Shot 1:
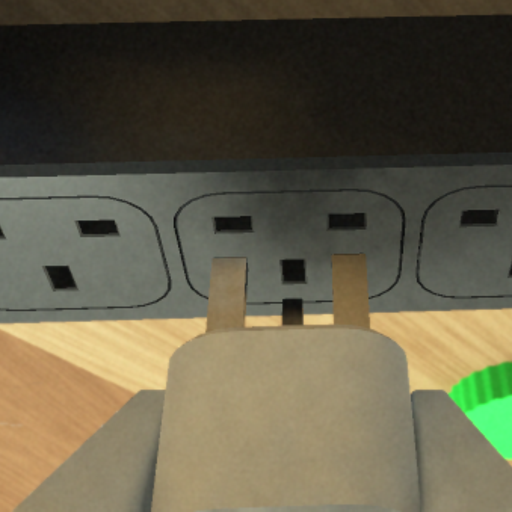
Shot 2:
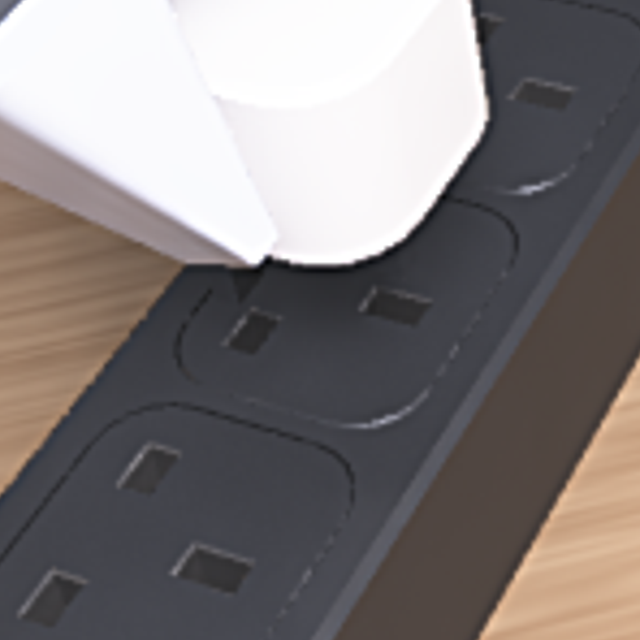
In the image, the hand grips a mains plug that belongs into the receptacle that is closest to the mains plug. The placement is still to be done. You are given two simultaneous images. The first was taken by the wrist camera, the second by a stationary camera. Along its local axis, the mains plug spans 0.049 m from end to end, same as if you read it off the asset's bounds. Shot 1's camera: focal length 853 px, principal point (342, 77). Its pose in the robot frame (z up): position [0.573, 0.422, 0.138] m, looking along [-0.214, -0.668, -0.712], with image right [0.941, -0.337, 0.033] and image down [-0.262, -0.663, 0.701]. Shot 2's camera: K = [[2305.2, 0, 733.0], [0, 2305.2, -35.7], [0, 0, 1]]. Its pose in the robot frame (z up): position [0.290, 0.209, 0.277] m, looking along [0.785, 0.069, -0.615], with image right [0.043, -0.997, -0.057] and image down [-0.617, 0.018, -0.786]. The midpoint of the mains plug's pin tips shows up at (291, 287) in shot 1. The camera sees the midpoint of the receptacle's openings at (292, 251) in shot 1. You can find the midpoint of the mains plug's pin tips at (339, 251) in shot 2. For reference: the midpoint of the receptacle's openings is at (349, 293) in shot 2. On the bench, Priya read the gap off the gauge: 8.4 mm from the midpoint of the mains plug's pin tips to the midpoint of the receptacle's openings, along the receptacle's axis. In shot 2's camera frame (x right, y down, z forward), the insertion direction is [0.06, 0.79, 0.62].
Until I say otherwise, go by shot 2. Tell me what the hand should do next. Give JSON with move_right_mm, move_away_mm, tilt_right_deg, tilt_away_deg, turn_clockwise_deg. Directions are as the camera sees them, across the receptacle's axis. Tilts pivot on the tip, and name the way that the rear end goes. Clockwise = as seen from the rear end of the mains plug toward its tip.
{"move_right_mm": 0.1, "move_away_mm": -0.1, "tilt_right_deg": 0, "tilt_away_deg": 0, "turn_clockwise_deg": 0}
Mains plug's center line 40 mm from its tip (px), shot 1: (289, 505)
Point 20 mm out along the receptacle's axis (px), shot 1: (291, 343)
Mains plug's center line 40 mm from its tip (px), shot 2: (289, 33)
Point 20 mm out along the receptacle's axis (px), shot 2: (326, 191)
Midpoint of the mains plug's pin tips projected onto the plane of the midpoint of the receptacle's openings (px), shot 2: (348, 293)
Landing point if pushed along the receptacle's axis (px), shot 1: (292, 250)
